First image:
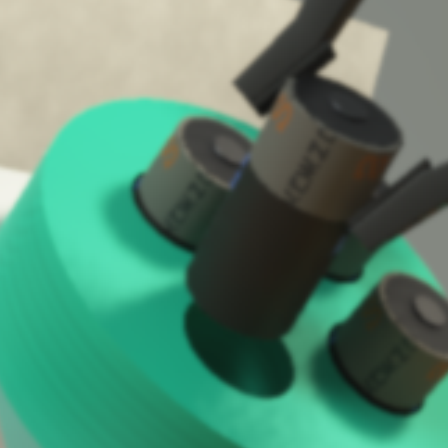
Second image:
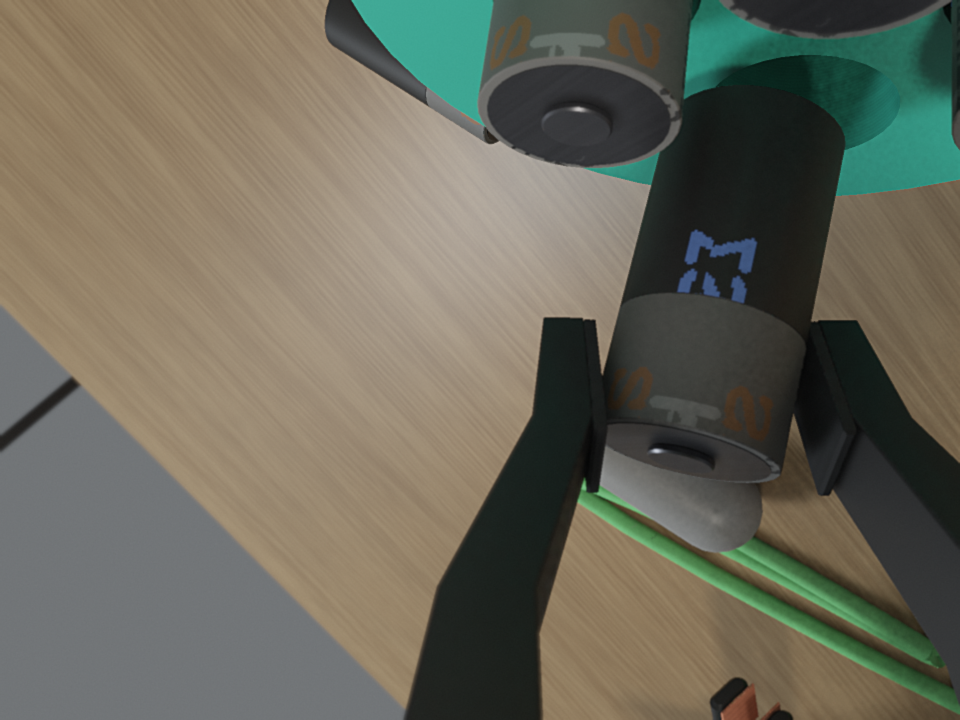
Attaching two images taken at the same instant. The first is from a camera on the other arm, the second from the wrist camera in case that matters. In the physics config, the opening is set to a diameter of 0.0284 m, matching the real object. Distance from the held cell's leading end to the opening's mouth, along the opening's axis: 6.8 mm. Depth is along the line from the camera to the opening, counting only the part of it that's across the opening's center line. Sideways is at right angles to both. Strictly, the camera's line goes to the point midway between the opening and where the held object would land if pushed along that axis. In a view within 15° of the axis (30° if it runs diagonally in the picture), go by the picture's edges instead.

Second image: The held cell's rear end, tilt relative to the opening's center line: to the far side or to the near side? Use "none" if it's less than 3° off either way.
none
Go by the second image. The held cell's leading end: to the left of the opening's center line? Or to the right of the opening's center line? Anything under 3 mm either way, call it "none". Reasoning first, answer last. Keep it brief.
Leading end at (754, 136), opening at (799, 110)
Gap along the axis ≈ 6.8 mm
Pushed straight in, it lands at (756, 96)
Its miss has a component of 43.7 px left
Scale that way ≈ 6.87 px/mm
Offset = 43.7 / 6.87 = 6.4 mm
Answer: Left
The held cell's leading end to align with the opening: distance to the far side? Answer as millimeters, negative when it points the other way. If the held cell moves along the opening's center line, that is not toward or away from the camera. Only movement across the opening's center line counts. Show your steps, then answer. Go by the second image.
The second image: leading end at (754, 136), opening at (799, 110)
The first image: leading end at (239, 299), opening at (240, 346)
Let g be the gap along the axis, d the offset away from the second image's camera, and s the offset to the right in the second image
s ≈ -6.4 mm
In the second image it looks 3.5 mm out along the axis: 0.85 g + 0.53 d + 0.01 s = 3.5
In the first image it looks 7.6 mm out along the axis: 0.82 g - 0.57 d + 0.04 s = 7.6
Solving: g = 6.7 mm, d = -4.1 mm
Answer: +4.1
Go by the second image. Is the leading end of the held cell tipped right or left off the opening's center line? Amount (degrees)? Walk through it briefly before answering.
Leading end at (754, 136)
50 mm back along its center line: (682, 453)
If it were straight, that would be at (732, 464)
The difference has a component of 49.9 px left
At about 7.64 px/mm, that's 49.9 / 7.64 = 6.5 mm
Its rear end leans asin(6.5 / 50) = 7° that way, so its leading end points right
Answer: 7° right
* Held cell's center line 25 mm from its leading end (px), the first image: (291, 208)
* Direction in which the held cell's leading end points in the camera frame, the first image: [-0.35, 0.70, 0.62]
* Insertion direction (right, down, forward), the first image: [-0.44, 0.61, 0.66]
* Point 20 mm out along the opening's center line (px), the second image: (793, 229)
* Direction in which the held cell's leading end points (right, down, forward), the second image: [0.27, -0.92, 0.28]
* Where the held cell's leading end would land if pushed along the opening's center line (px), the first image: (222, 319)
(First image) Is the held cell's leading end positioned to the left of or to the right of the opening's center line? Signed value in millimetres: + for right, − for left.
-6.6
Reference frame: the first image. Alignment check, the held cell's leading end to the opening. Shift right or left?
Right
